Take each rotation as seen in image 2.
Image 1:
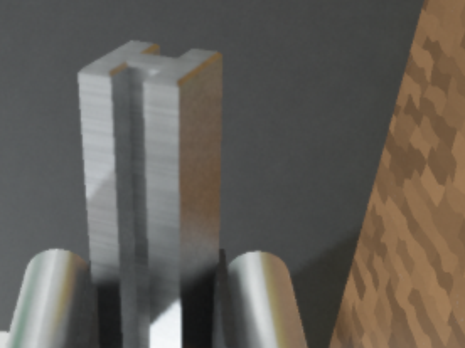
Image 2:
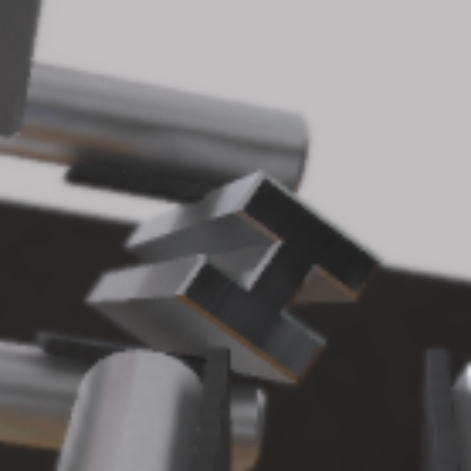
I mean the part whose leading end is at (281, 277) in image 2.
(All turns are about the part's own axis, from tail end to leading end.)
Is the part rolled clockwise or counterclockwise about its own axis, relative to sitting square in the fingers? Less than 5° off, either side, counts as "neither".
Clockwise

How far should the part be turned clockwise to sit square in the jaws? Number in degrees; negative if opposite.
-26
